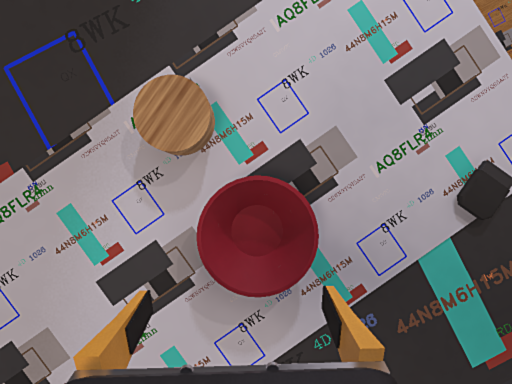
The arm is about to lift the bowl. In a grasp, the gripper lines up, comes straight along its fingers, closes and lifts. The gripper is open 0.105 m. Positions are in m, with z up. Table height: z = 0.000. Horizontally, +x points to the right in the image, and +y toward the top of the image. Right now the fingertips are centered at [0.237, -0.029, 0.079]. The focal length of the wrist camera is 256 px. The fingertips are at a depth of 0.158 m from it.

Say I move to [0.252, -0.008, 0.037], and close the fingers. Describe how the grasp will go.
The fingers miss it, and close on air.
